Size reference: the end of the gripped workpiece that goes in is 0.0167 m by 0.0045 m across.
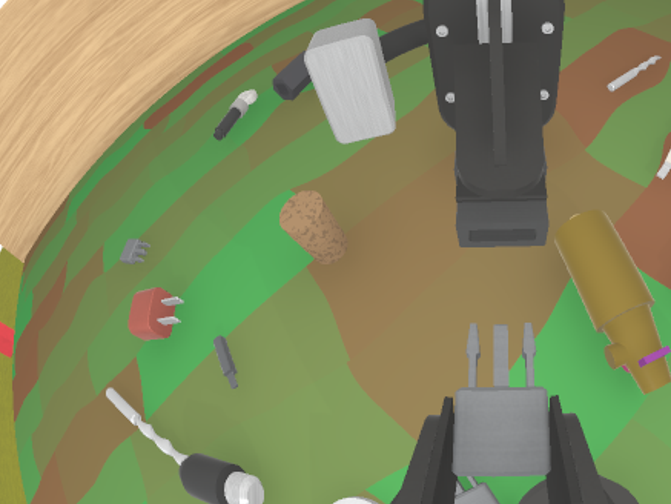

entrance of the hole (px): (502, 235)
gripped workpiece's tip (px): (500, 326)
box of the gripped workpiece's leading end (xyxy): [470, 322, 531, 330]
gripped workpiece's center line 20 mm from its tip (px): (501, 405)

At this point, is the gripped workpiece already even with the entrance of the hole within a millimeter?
no
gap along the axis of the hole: 21.4 mm
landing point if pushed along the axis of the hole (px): (499, 253)

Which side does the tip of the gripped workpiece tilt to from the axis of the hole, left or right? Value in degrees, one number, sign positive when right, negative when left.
0

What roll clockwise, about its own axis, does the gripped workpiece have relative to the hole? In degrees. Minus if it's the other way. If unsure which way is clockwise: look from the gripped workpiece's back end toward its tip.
0

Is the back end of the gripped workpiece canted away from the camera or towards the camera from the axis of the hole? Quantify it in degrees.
5° towards

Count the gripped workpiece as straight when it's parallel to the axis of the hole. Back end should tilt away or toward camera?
away

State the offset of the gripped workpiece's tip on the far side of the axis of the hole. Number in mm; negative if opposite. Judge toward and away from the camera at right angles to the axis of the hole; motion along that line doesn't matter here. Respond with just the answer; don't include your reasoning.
9.0

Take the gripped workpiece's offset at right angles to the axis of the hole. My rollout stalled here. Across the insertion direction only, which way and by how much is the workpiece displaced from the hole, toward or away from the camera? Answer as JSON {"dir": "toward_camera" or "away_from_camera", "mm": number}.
{"dir": "away_from_camera", "mm": 9.0}
